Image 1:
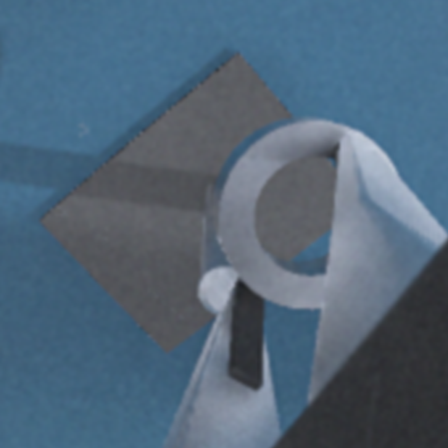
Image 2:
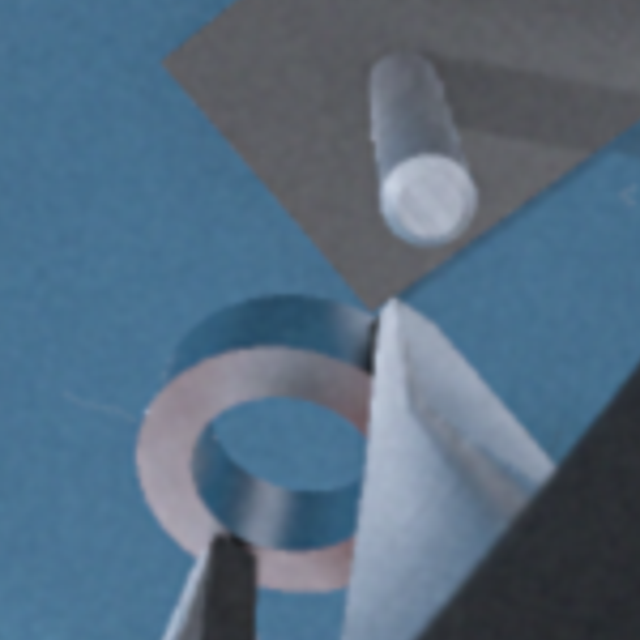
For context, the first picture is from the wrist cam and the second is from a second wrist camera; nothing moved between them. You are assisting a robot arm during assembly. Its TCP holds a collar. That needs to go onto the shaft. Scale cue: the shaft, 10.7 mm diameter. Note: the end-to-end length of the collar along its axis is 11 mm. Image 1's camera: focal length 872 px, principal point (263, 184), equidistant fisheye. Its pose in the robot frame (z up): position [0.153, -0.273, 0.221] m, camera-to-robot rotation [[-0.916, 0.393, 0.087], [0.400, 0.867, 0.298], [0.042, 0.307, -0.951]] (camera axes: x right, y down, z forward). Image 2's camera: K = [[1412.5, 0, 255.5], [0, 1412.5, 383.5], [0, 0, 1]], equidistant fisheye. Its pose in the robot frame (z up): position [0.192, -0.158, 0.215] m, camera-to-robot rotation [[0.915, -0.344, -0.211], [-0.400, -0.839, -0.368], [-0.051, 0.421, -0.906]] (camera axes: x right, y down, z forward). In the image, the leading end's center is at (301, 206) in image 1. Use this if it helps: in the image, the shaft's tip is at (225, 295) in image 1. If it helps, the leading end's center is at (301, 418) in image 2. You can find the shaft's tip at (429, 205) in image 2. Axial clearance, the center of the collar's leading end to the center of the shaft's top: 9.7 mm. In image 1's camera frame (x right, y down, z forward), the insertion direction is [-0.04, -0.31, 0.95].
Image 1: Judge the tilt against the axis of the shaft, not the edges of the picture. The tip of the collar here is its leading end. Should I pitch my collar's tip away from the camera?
No.
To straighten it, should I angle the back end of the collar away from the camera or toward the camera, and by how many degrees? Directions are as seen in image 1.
Away from the camera, 9 degrees
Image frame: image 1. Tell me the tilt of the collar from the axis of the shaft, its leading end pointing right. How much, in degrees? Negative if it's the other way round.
-8
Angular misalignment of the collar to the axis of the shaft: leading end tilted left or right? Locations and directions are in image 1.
left
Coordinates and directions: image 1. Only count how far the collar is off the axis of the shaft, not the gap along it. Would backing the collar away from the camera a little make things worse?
No
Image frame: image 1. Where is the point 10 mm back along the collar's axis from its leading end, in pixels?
(313, 216)
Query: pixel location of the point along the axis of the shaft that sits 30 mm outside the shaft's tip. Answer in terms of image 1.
(225, 371)
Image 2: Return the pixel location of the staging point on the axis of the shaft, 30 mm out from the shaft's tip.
(450, 305)
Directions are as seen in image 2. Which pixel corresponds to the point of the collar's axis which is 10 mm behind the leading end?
(287, 473)
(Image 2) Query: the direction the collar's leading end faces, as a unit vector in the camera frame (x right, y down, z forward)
[0.17, -0.56, 0.81]
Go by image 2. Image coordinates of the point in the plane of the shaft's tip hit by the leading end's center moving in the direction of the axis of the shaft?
(302, 382)
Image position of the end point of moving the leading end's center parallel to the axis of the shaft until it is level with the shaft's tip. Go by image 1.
(296, 189)
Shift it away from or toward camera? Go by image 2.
Toward
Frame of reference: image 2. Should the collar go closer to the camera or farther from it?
Closer
